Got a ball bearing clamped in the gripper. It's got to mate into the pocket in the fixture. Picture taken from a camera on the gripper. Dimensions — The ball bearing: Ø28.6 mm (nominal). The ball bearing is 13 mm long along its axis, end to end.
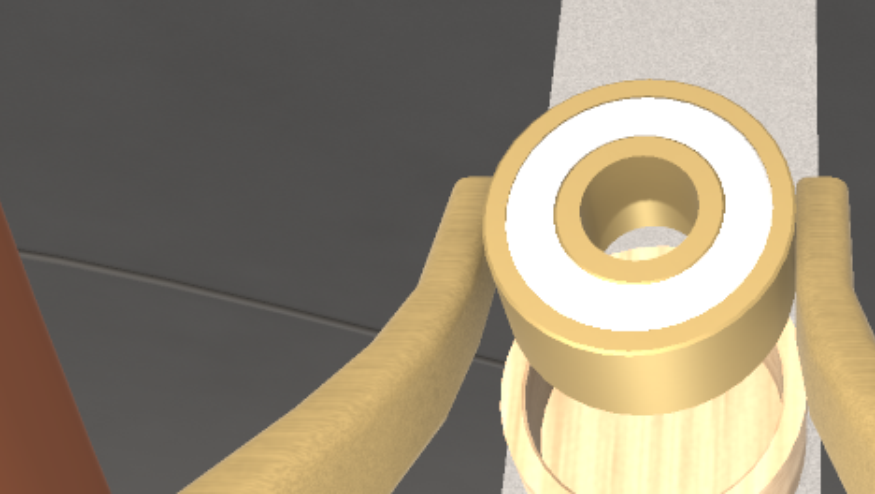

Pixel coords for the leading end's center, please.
(651, 275)
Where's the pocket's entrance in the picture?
(654, 383)
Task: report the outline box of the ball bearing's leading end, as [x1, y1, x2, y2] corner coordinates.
[505, 151, 795, 414]
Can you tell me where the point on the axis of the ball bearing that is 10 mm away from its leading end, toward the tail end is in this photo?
(642, 225)
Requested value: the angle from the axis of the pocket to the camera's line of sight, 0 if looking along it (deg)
23°
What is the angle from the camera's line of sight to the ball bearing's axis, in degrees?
27°
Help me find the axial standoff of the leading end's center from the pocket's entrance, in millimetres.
26.9 mm
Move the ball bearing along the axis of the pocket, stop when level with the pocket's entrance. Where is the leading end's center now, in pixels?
(669, 385)
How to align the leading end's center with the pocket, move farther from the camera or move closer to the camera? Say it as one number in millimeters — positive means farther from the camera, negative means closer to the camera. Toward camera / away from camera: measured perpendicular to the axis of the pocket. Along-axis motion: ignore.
+0.6
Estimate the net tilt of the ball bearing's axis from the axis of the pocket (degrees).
0°
